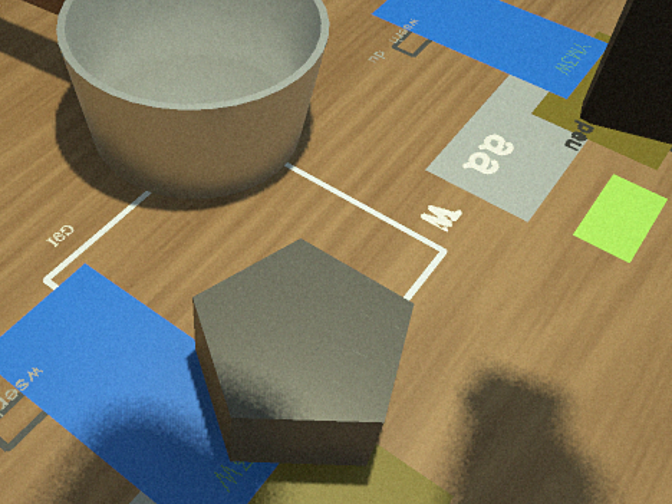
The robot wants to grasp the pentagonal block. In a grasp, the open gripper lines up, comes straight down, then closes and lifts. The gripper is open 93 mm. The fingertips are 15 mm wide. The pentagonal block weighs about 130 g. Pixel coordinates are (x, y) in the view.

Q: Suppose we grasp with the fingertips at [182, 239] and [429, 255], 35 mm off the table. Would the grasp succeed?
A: No.
